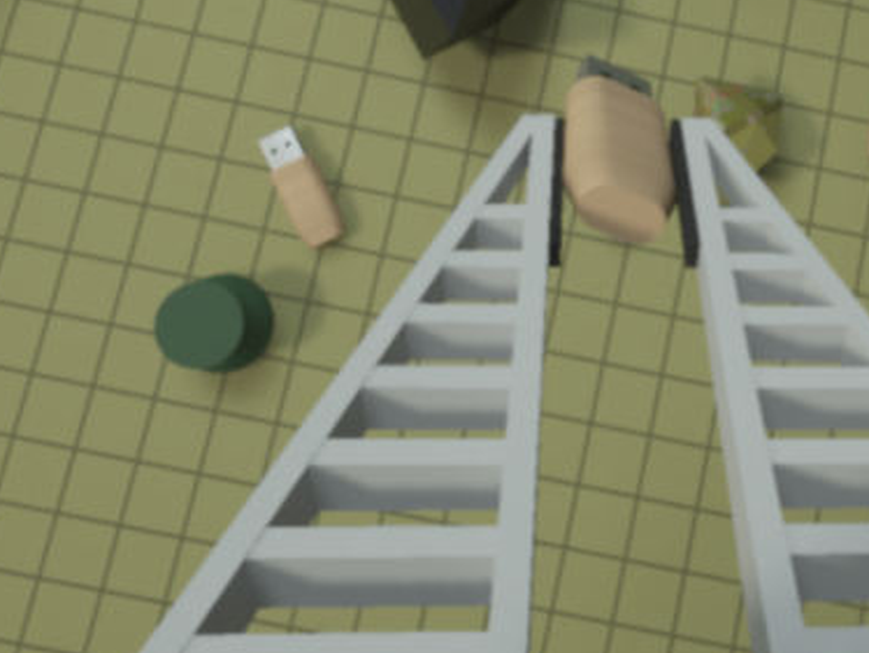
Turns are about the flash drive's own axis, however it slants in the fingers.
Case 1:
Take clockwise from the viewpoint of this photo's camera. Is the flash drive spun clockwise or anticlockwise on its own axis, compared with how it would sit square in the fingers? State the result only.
clockwise
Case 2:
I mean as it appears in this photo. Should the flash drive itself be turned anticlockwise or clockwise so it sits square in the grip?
anticlockwise
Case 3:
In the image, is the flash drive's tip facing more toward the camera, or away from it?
away
